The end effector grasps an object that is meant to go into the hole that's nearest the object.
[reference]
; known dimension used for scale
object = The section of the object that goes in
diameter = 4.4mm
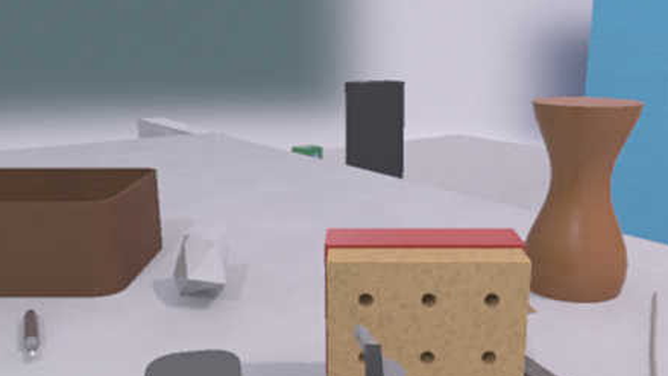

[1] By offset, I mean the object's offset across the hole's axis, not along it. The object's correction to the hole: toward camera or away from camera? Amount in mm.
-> Away from camera, 2.8 mm.
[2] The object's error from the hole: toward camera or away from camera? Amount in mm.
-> Toward camera, 2.8 mm.
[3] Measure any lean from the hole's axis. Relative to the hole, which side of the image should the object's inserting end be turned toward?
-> Right
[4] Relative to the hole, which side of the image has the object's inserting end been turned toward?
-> Left
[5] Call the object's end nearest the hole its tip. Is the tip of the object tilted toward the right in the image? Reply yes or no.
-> no
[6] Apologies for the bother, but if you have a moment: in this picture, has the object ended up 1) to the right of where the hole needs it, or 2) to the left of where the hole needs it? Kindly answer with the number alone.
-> 2
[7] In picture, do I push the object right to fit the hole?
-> Yes
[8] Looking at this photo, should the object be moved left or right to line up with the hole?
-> It should be moved right.
